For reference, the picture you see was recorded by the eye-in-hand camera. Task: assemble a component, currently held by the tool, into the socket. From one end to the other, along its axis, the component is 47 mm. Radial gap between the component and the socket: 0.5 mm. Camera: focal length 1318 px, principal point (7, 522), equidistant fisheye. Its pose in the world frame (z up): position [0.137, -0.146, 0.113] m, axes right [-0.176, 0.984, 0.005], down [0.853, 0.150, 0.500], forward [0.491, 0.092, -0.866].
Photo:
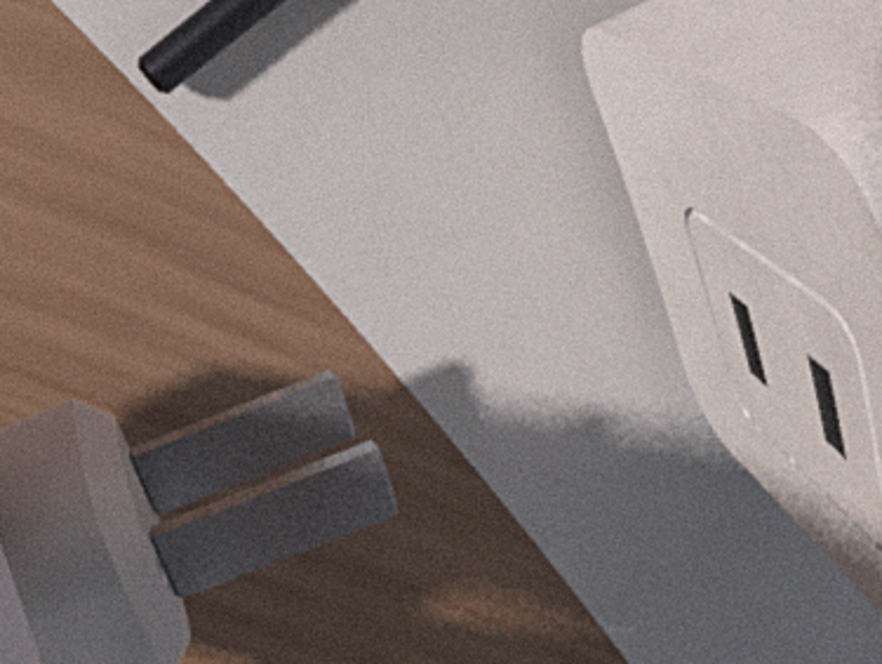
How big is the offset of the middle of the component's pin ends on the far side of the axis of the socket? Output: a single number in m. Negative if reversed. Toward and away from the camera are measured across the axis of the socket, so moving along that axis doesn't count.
0.0055

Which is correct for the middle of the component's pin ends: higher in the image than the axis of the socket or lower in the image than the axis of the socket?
higher

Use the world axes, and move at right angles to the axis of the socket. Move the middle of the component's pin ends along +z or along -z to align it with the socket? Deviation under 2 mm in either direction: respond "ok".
+z

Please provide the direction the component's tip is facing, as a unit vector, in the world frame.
[-0.56, 0.83, -0.02]

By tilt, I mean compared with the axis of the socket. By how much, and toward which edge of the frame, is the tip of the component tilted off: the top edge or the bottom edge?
4° toward the bottom edge

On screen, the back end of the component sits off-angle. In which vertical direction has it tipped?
Up

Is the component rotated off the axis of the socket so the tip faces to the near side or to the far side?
far side

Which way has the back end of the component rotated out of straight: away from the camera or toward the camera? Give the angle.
Toward the camera, 4°

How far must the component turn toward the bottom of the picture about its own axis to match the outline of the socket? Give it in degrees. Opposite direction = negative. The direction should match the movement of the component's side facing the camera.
-2
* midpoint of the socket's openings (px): (786, 372)
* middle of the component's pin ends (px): (365, 437)
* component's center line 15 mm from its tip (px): (195, 504)
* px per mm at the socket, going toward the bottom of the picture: 12.9
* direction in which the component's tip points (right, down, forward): [0.92, -0.36, -0.18]
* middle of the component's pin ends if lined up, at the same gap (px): (423, 554)
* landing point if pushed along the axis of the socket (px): (711, 265)
